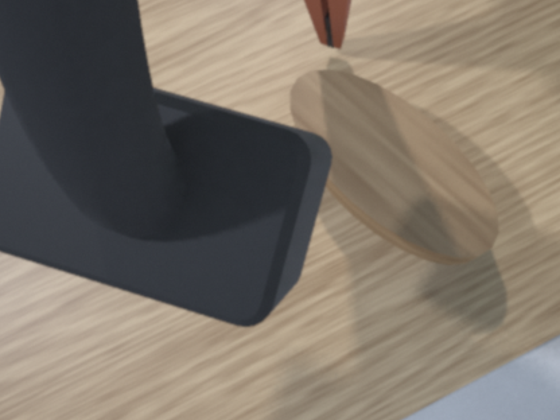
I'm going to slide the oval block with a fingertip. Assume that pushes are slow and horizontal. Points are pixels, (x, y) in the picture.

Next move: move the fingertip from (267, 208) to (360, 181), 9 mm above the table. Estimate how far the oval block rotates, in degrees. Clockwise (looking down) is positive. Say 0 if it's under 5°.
0
